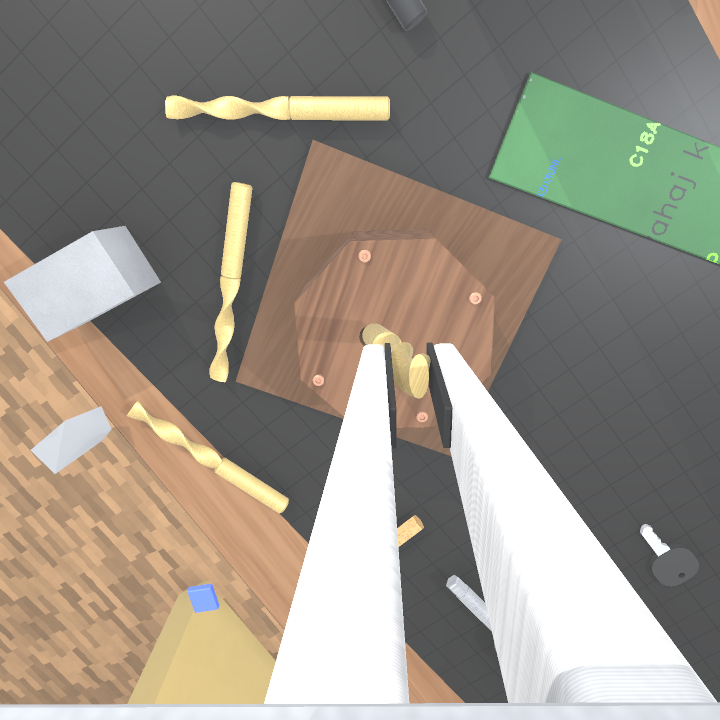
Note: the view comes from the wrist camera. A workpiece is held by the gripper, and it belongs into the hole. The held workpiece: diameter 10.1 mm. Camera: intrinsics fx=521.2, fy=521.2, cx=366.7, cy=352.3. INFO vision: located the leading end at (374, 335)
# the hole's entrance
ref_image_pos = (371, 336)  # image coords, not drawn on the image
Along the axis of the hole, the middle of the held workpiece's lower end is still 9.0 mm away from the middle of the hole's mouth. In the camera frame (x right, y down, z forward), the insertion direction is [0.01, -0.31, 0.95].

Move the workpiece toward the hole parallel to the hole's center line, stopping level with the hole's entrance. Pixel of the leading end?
(374, 329)
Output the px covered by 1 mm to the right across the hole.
2.3
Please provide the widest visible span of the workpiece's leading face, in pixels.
19
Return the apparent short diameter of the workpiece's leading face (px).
19
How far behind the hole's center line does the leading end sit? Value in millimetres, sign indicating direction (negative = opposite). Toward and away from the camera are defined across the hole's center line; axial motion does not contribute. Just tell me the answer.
-3.3
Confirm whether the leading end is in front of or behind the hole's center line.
in front
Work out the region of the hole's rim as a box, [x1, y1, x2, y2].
[359, 325, 383, 348]
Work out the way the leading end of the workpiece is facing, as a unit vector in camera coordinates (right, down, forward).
[-0.08, -0.12, 0.99]
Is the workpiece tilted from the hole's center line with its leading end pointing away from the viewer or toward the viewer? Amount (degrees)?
11° away
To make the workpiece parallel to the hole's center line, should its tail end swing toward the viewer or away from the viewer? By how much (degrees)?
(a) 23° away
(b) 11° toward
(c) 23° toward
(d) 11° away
d
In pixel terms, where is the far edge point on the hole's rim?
(371, 348)
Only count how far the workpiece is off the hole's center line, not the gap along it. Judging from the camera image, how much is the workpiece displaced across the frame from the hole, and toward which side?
1.3 mm toward the right
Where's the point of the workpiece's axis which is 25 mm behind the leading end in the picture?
(380, 341)
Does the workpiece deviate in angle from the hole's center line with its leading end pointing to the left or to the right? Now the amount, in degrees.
5° left
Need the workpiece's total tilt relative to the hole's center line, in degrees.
12
